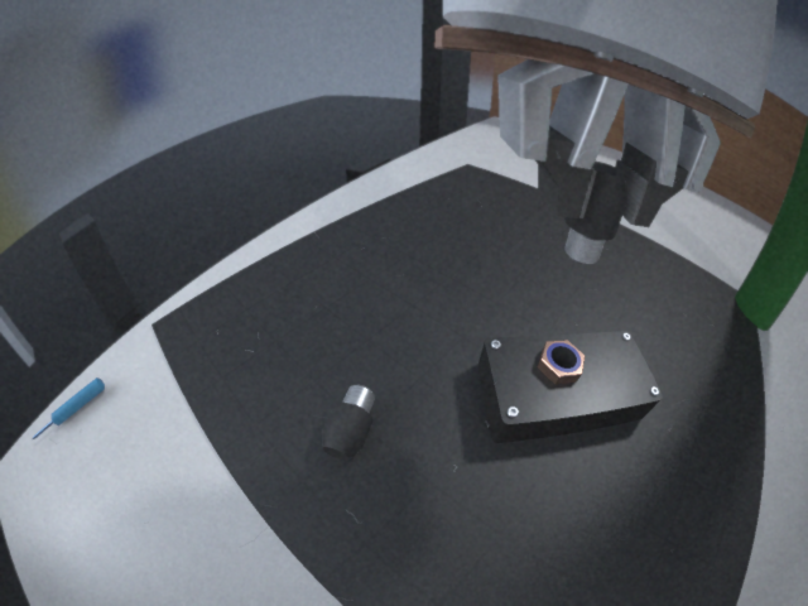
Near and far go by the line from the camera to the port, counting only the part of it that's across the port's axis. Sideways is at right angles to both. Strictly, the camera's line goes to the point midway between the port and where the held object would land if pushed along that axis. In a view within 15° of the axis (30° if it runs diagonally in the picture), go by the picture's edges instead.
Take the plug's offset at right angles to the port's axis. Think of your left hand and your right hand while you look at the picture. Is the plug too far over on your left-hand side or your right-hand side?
It's too far over on the left-hand side.

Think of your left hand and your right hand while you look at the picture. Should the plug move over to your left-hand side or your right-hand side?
It should move over to the right-hand side.

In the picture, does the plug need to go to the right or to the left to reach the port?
It needs to go to the right.

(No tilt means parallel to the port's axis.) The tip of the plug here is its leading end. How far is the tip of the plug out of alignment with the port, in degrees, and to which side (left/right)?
2 degrees, right

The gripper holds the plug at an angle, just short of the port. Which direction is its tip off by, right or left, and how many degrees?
Right, 2 degrees

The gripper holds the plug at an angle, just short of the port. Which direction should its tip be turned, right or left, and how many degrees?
Left, 2 degrees
